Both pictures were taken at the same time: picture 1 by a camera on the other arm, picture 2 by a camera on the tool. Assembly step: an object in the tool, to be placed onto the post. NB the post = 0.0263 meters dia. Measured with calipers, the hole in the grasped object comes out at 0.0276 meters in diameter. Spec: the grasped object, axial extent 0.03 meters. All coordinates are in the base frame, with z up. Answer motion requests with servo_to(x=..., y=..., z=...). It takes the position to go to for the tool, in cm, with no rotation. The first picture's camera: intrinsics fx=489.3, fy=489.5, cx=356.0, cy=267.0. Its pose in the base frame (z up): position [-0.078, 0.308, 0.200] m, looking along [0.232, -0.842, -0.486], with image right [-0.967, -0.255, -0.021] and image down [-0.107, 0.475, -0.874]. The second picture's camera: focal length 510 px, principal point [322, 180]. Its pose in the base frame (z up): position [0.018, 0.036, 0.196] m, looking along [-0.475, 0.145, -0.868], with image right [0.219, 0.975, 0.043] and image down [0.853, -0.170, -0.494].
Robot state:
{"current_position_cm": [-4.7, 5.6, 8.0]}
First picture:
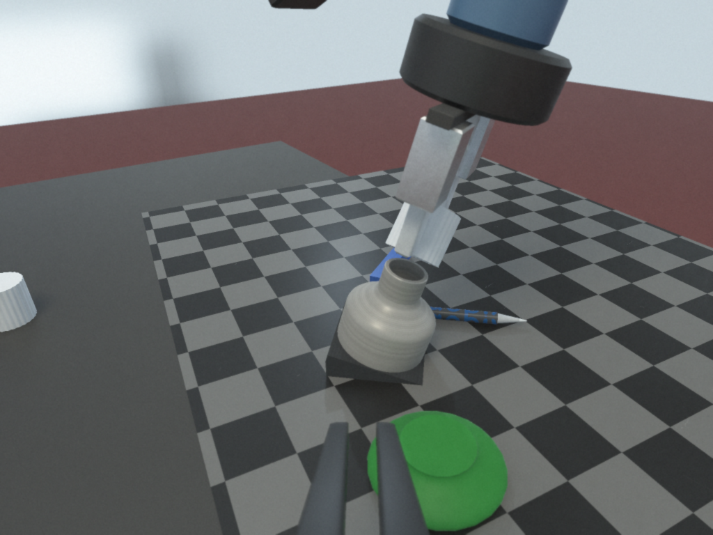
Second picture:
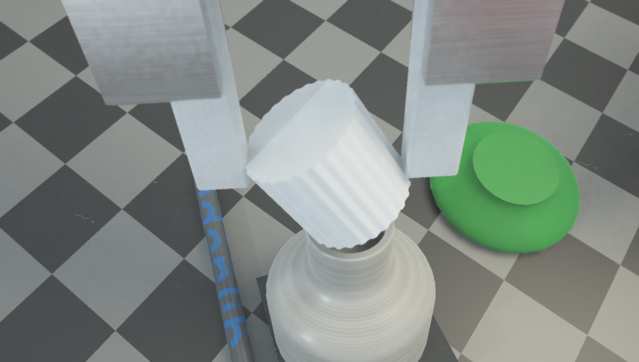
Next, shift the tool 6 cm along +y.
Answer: servo_to(x=-4.7, y=11.6, z=8.0)
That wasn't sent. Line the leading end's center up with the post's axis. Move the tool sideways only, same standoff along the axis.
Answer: servo_to(x=-4.7, y=5.4, z=8.0)
